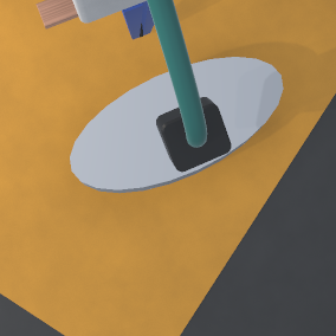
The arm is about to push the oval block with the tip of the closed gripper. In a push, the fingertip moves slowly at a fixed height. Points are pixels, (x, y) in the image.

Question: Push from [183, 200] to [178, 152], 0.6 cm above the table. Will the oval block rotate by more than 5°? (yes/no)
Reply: no
